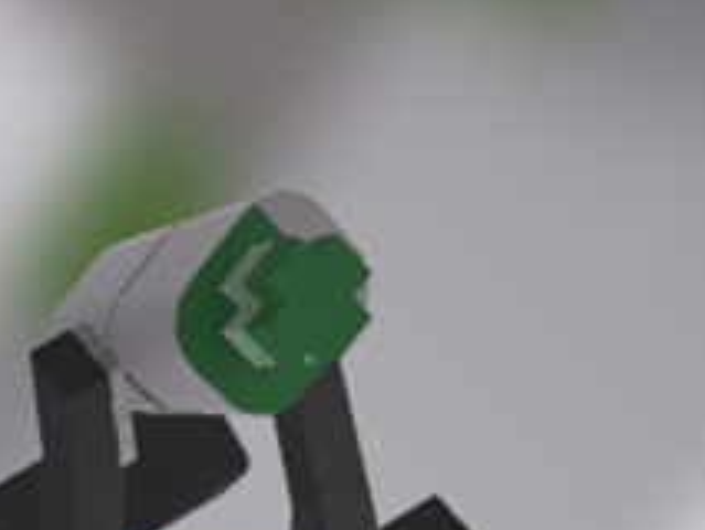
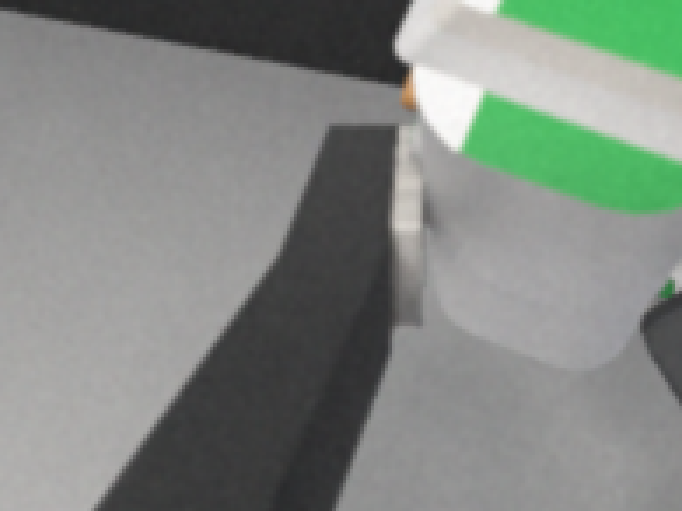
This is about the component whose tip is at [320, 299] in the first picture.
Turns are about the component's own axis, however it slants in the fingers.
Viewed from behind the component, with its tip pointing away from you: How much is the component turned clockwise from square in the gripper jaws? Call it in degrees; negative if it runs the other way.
21.6
